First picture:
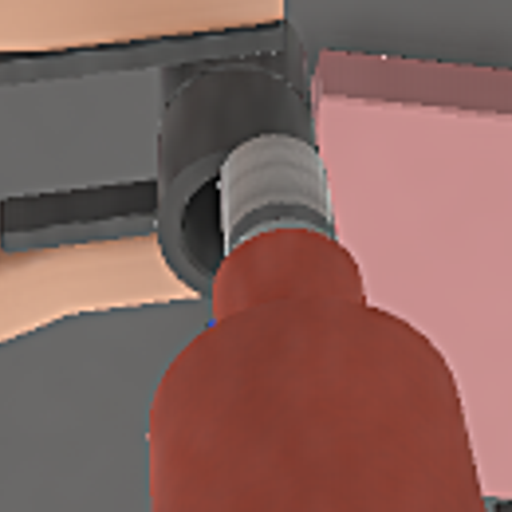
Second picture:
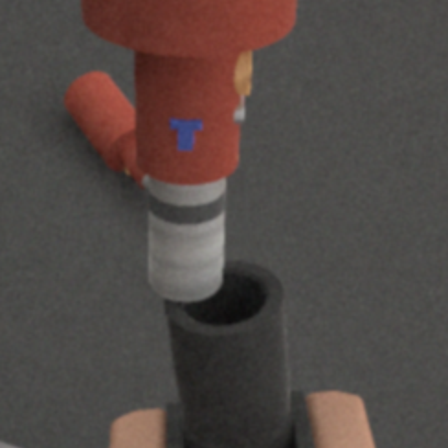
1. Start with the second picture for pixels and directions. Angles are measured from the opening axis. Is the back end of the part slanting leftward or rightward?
It slants rightward.

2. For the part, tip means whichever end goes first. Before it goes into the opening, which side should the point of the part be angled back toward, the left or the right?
It should be angled back toward the right.

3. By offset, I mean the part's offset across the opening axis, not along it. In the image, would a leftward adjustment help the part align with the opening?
No

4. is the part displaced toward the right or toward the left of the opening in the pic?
toward the left

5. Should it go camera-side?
Yes.

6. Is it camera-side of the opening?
No.
